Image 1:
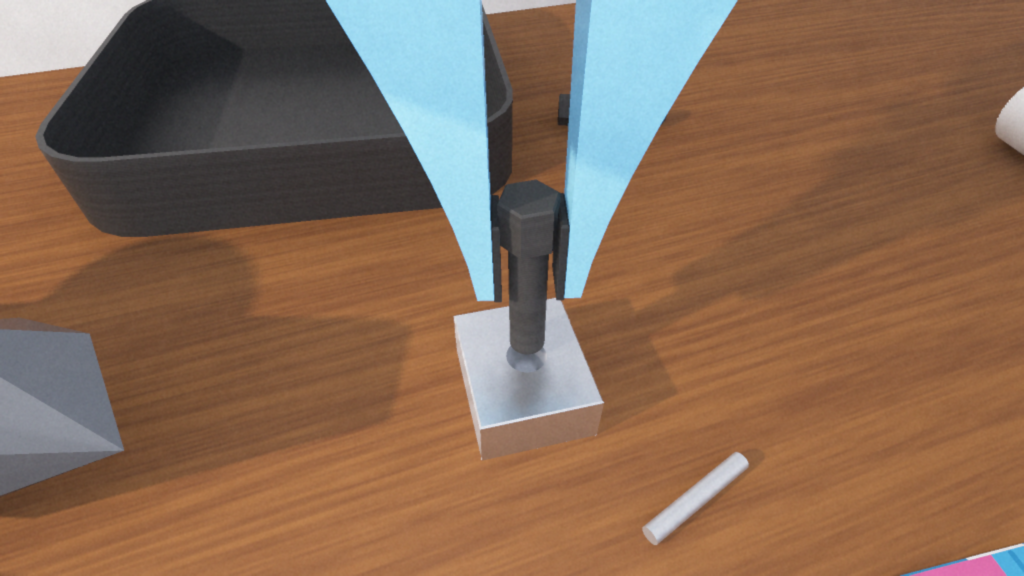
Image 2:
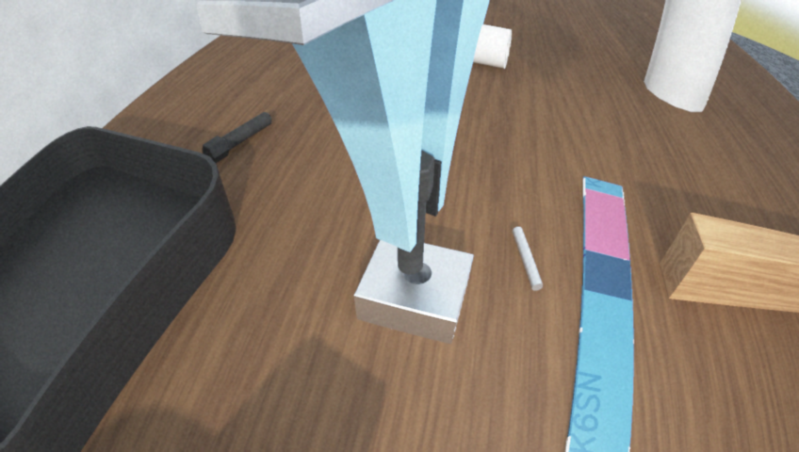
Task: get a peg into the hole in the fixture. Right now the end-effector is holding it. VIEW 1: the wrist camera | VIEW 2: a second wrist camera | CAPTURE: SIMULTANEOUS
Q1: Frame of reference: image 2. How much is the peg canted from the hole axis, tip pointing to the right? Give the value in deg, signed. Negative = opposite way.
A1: +1
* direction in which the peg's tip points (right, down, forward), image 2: [0.01, 0.70, 0.72]
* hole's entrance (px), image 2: (417, 272)
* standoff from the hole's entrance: 1.2 mm
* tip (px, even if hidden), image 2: (410, 266)
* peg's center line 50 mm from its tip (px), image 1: (529, 206)
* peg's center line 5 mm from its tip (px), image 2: (410, 258)
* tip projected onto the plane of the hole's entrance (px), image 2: (410, 268)
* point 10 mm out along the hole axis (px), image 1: (527, 333)
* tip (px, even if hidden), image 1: (527, 343)
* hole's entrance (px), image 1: (526, 355)
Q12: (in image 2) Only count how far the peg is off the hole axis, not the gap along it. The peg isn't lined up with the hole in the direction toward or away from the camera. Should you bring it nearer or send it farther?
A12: Nearer
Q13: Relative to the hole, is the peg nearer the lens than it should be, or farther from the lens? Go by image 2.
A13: Farther
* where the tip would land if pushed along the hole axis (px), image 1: (526, 346)
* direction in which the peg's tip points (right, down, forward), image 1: [0.01, 0.70, 0.72]
